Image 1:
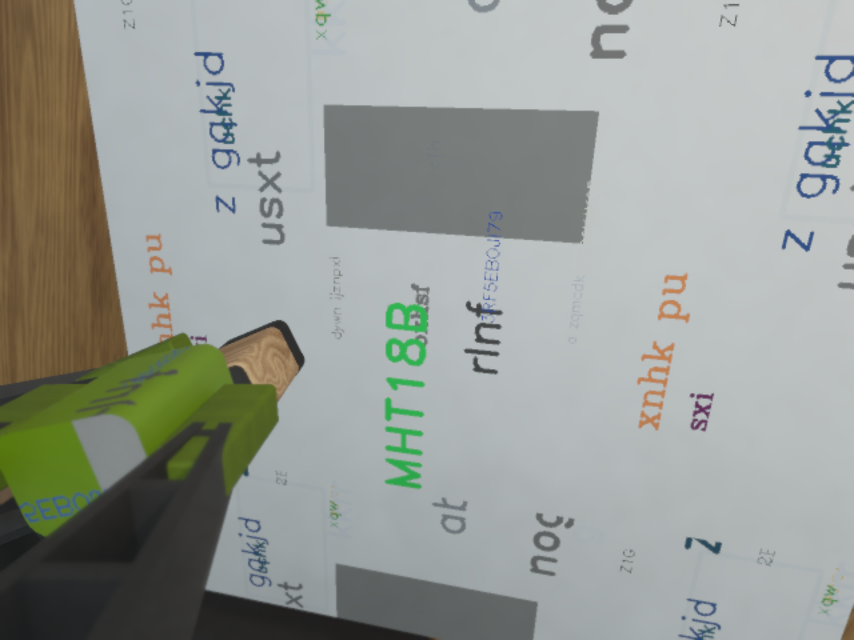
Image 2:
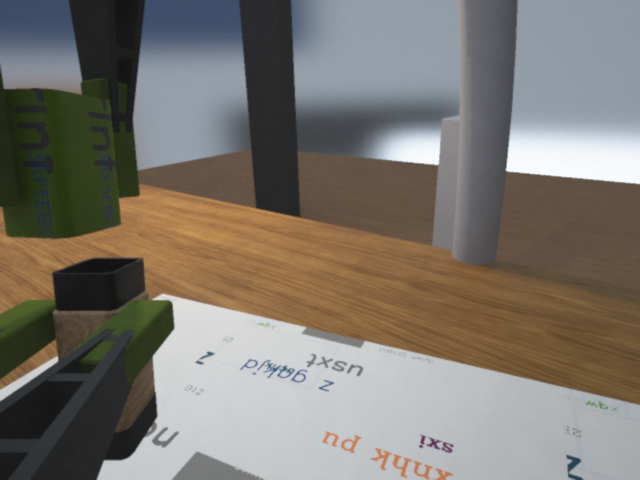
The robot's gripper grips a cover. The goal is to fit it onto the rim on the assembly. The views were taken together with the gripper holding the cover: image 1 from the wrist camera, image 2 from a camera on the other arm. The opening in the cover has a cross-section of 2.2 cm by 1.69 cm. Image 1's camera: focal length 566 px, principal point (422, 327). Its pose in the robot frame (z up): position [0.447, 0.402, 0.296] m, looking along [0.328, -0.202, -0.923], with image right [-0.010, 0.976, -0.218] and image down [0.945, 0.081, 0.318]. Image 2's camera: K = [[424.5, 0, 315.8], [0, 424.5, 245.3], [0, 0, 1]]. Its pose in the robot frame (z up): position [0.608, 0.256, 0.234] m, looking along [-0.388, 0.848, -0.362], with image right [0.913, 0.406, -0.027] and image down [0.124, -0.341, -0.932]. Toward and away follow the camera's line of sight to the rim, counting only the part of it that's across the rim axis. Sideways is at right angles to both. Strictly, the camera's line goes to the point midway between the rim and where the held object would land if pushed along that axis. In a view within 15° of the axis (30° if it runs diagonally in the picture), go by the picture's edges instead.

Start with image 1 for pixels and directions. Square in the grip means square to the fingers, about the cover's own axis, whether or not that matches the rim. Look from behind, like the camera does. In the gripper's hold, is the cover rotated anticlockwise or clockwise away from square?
It's rotated anticlockwise by 12 degrees.
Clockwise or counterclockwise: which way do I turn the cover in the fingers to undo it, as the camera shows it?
clockwise
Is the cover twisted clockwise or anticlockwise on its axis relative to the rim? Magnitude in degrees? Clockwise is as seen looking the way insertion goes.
clockwise, 10°
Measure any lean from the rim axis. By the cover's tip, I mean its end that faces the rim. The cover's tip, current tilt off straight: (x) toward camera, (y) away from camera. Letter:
x
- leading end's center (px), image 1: (181, 392)
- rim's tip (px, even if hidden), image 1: (204, 420)
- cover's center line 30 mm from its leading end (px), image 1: (97, 463)
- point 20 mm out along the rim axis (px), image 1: (165, 462)
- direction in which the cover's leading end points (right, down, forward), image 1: [0.06, -0.29, 0.96]
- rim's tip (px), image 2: (101, 264)
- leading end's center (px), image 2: (68, 230)
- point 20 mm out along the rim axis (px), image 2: (94, 189)
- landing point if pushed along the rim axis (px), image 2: (71, 262)
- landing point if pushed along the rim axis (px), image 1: (197, 377)
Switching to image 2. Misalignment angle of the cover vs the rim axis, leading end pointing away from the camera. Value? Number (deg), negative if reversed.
+2
